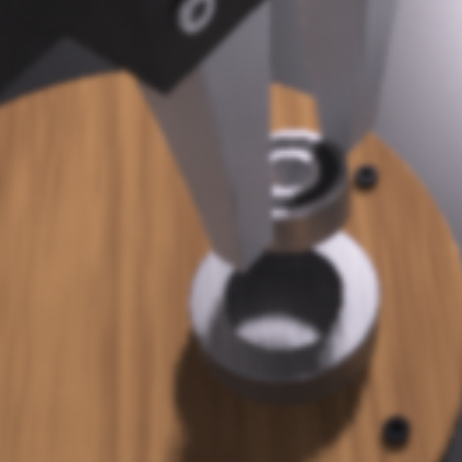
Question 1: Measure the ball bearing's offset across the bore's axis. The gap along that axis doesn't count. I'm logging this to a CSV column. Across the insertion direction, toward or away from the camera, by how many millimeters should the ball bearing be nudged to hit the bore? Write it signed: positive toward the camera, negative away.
8.2

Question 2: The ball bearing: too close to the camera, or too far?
Too far

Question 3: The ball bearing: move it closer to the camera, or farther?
Closer

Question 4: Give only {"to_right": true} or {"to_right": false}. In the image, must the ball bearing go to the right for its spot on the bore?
{"to_right": false}

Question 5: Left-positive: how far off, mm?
-3.1 mm

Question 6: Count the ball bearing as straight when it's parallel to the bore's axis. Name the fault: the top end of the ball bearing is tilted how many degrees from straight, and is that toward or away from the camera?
8 degrees away from the camera

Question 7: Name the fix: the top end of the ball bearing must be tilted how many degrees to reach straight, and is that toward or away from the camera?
8 degrees toward the camera
